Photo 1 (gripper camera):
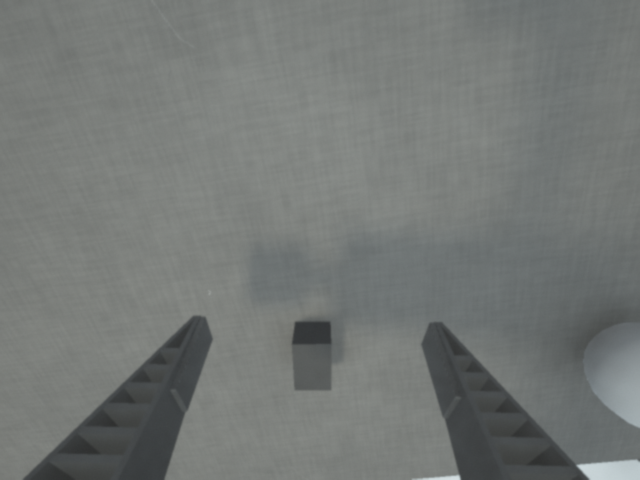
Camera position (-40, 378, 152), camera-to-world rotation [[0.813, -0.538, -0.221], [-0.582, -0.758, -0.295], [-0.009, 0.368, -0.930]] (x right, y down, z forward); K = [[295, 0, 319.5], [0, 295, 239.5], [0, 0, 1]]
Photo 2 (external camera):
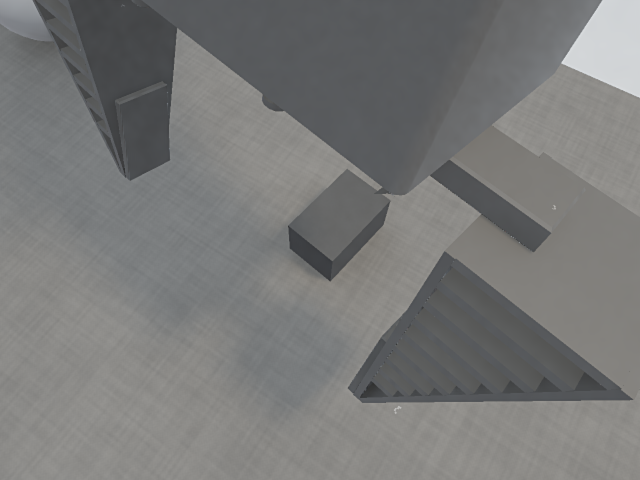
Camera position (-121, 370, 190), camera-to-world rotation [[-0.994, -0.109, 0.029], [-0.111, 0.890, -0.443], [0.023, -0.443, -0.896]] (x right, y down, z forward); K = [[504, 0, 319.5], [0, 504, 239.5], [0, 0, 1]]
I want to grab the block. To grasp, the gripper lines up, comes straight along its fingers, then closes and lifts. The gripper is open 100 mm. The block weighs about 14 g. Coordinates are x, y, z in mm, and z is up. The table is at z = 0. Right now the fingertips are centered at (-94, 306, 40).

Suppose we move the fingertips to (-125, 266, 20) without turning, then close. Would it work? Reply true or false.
true
